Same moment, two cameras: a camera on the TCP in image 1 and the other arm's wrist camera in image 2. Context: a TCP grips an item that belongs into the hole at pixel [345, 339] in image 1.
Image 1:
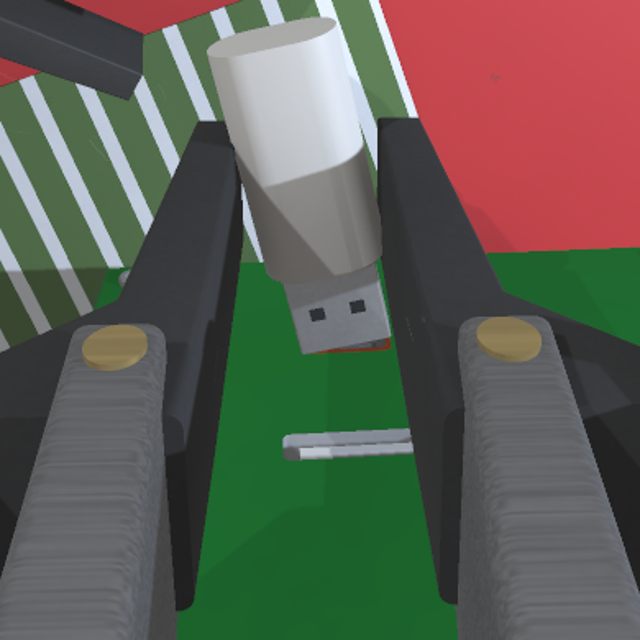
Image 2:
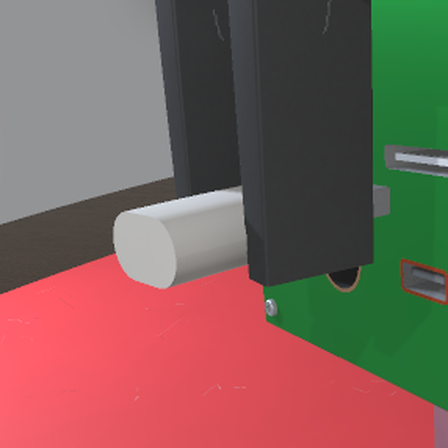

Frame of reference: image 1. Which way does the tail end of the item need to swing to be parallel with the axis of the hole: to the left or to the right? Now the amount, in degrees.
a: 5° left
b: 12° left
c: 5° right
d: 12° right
d

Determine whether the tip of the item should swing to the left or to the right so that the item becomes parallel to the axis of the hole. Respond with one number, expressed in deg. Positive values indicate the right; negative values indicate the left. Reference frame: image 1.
-12

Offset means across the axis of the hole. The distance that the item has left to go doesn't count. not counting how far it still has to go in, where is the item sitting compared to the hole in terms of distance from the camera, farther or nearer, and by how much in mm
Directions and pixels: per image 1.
nearer, 17.7 mm

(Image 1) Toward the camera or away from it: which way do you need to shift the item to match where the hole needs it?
Away

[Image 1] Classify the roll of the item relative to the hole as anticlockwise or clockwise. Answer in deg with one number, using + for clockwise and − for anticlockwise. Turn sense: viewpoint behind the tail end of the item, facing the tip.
2

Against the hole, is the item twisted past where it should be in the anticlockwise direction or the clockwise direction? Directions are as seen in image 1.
clockwise

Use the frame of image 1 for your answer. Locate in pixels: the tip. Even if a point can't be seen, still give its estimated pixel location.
[345, 336]

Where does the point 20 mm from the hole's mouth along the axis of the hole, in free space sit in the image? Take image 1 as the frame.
[345, 224]

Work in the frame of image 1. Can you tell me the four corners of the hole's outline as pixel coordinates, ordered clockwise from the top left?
[304, 331], [382, 327], [386, 347], [306, 351]

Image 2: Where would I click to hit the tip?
[364, 196]

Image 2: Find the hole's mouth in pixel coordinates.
[423, 281]

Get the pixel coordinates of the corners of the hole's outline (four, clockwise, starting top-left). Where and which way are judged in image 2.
[402, 261], [445, 274], [446, 301], [403, 287]

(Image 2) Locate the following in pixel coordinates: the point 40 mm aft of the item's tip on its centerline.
[160, 244]

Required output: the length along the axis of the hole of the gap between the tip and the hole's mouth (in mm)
13.2 mm

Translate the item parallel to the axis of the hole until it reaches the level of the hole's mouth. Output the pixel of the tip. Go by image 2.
[425, 186]

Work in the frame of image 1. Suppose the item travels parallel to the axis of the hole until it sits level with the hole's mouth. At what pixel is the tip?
[345, 419]
